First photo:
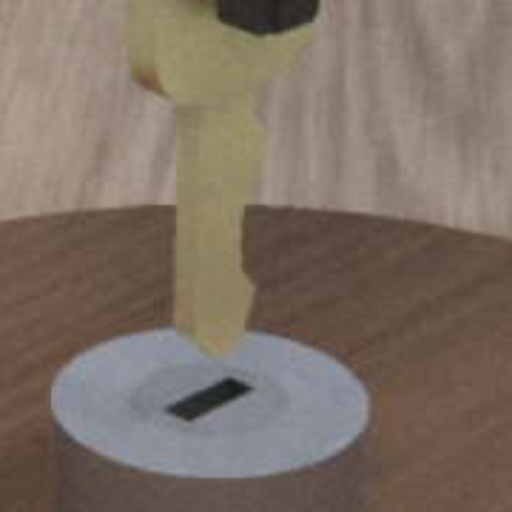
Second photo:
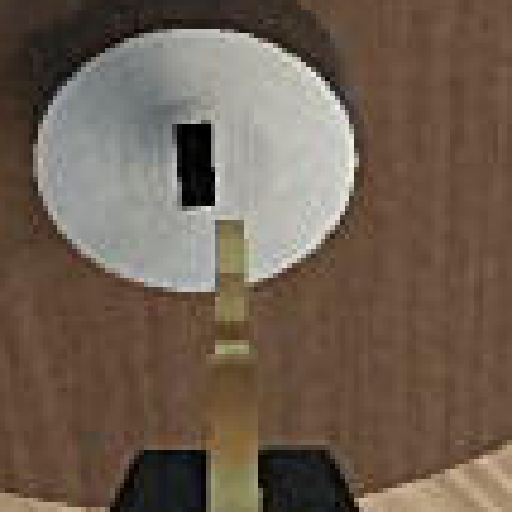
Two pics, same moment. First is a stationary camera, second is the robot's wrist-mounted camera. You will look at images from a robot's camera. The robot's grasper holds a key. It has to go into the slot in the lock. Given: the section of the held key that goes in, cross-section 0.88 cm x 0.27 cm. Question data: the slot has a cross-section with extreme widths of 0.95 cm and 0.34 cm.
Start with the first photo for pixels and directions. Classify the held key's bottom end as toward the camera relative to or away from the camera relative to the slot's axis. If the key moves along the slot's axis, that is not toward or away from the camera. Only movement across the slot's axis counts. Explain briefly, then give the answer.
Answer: The first photo: leading end at (216, 349), slot at (209, 399)
The second photo: leading end at (229, 231), slot at (195, 165)
Let g be the gap along the axis, d the offset away from the first photo's camera, and s the offset to the right in the first photo
s ≈ 0.6 mm
In the first photo it looks 4.6 mm out along the axis: 0.88 g + 0.47 d = 4.6
In the second photo it looks 6.1 mm out along the axis: 0.56 g - 0.59 d - 0.58 s = 6.1
Solving: g = 7.3 mm, d = -4.0 mm
Final answer: Toward

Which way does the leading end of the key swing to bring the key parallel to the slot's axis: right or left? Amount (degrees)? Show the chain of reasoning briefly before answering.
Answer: Leading end at (216, 349)
30 mm back along its center line: (224, 48)
If it were straight, that would be at (224, 48)
The difference has a component of 0.0 px left
At about 11.19 px/mm, that's 0.0 / 11.19 = 0.0 mm
Its tail end leans asin(0.0 / 30) = 0° that way
Final answer: 0°
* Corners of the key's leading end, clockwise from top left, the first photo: (196, 349), (215, 340), (237, 350), (217, 359)
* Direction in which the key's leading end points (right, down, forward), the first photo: [0.00, 0.95, 0.32]
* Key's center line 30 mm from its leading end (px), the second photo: (233, 451)
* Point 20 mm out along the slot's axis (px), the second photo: (194, 296)
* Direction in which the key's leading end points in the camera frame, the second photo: [-0.01, -0.71, 0.70]
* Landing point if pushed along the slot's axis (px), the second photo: (228, 186)
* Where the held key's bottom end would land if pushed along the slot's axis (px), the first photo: (215, 419)
